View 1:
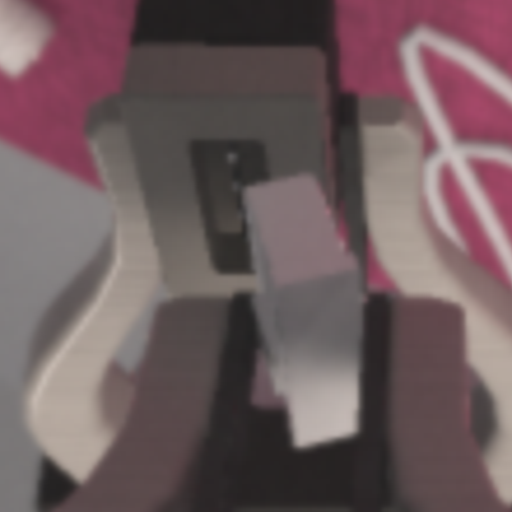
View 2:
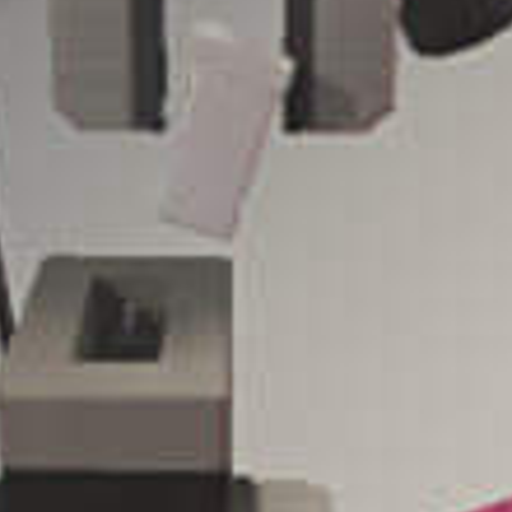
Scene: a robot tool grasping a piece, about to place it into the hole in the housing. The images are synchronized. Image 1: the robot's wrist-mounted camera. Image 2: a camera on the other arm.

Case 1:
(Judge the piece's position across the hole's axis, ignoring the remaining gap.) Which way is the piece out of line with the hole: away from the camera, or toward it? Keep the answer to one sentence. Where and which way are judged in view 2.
It is out of line away from the camera.

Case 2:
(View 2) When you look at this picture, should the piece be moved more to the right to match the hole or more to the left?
left

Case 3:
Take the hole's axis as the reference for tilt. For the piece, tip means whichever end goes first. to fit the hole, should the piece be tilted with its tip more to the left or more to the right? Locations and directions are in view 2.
right

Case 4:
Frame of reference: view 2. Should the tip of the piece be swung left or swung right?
It should be swung right.

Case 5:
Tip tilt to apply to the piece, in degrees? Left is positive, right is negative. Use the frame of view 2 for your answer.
-18°

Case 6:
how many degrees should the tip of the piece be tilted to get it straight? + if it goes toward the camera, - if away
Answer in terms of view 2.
-6°

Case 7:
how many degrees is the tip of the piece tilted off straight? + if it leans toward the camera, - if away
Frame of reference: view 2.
+6°
